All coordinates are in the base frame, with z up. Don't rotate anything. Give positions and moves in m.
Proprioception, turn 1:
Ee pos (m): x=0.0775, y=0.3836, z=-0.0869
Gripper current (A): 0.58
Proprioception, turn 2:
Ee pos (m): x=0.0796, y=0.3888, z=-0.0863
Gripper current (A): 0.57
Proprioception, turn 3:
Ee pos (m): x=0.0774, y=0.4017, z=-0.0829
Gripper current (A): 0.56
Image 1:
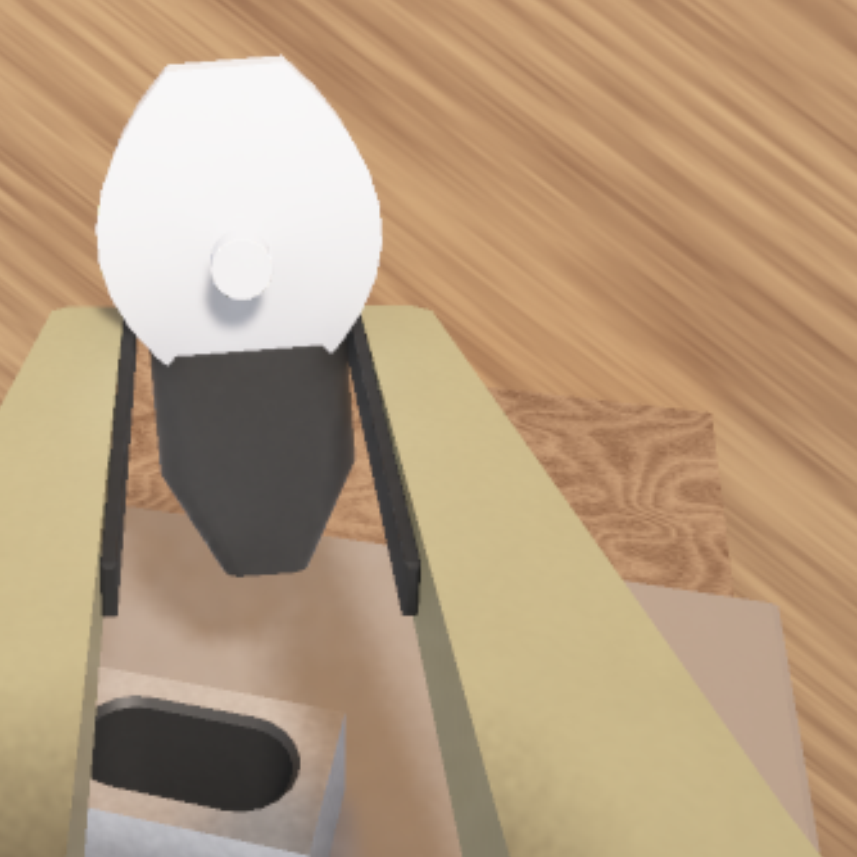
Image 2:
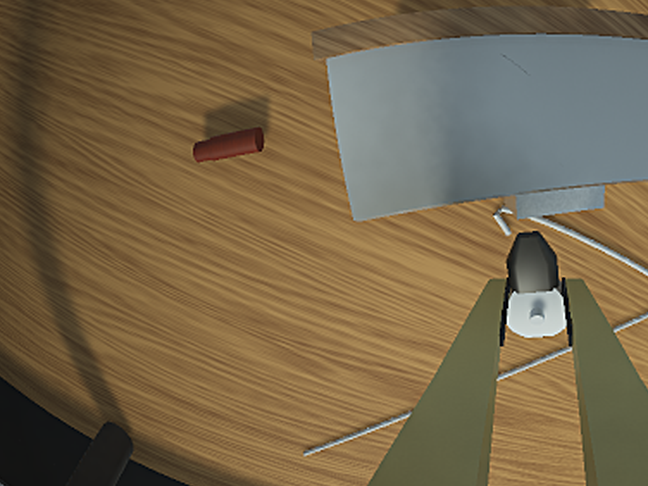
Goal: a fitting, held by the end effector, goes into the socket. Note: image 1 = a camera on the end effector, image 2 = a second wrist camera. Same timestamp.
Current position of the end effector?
x=0.0774, y=0.4017, z=-0.0829
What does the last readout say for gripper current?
0.56 A
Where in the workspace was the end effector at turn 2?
x=0.0796, y=0.3888, z=-0.0863
